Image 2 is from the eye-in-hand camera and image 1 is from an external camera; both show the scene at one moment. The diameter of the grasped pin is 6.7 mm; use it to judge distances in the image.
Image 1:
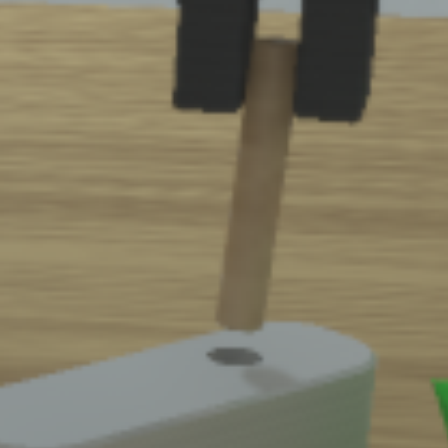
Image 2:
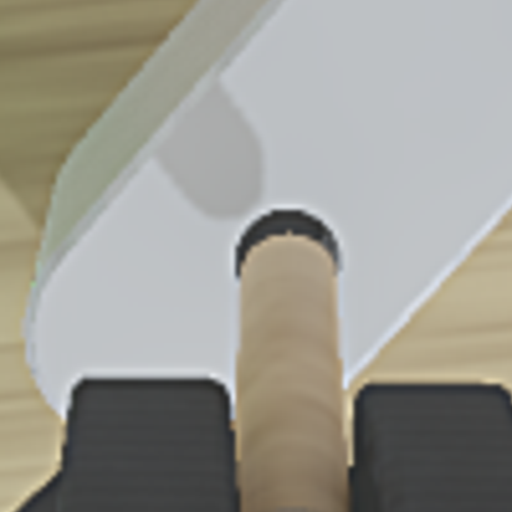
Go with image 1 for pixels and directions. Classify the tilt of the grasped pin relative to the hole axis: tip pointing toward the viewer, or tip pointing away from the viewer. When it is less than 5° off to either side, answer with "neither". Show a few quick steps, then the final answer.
If it were straight, the grasped pin would be seen about 71° from end-on
It's seen about 79° from end-on
Its back end leans 79 - 71 = 8° away from the viewer, so its tip points toward the viewer
Answer: Toward

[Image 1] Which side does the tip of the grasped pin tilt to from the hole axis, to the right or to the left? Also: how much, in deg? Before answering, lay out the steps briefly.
Tip at (238, 327)
30 mm back along its center line: (269, 104)
If it were straight, that would be at (256, 109)
The difference has a component of 12.8 px to the right
At about 7.65 px/mm, that's 12.8 / 7.65 = 1.7 mm
Its back end leans asin(1.7 / 30) = 3° that way, so its tip points to the left
Answer: Left, 3°
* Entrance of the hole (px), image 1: (234, 356)
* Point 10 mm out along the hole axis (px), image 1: (240, 286)
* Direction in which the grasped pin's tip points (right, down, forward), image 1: [-0.08, 0.95, 0.30]
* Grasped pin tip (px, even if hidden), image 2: (288, 276)
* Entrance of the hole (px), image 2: (287, 260)
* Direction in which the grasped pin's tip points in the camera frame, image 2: [0.03, -0.48, 0.88]
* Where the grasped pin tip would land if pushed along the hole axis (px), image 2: (284, 260)
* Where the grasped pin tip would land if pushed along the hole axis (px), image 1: (236, 356)
